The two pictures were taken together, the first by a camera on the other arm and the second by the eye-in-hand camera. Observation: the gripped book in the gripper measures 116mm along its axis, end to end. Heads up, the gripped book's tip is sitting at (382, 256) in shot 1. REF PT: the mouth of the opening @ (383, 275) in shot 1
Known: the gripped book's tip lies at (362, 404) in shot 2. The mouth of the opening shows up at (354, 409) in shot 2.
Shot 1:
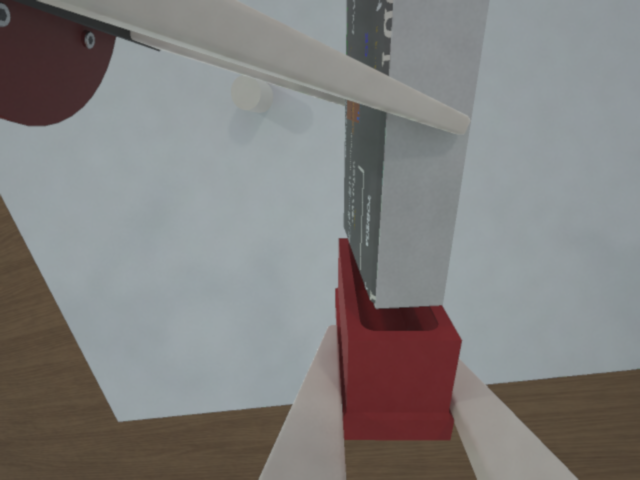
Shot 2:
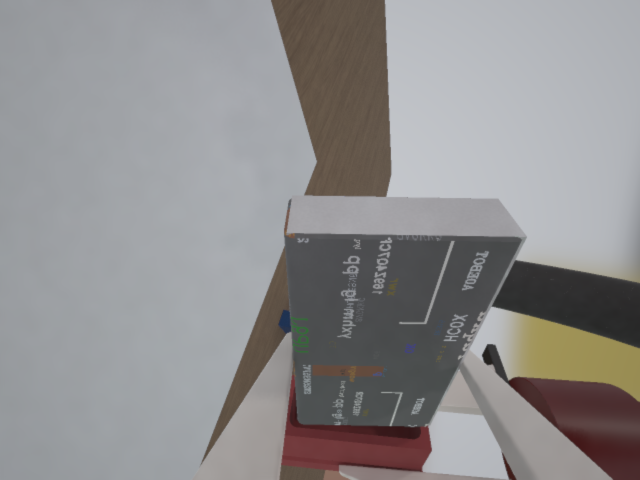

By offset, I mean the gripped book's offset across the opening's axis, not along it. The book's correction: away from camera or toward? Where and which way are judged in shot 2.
Away from the camera.
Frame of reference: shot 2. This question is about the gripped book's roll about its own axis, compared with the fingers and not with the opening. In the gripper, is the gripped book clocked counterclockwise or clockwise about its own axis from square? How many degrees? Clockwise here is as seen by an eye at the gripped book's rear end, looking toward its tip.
0°
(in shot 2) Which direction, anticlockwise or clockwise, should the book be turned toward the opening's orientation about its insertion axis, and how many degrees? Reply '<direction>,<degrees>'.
clockwise,4
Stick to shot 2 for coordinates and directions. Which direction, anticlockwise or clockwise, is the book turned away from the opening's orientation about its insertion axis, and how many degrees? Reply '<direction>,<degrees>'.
anticlockwise,4
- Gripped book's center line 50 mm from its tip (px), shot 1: (391, 108)
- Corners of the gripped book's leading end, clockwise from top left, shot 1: (344, 226), (386, 225), (442, 303), (375, 307)
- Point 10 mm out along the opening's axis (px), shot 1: (385, 251)
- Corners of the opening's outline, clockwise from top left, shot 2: (295, 382), (415, 393), (422, 440), (288, 426)
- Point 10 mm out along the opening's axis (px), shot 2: (356, 400)
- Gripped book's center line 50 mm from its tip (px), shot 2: (372, 347)
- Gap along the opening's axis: 9.6 mm
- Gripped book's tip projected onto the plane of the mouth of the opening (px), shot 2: (360, 412)
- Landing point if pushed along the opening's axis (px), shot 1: (380, 279)
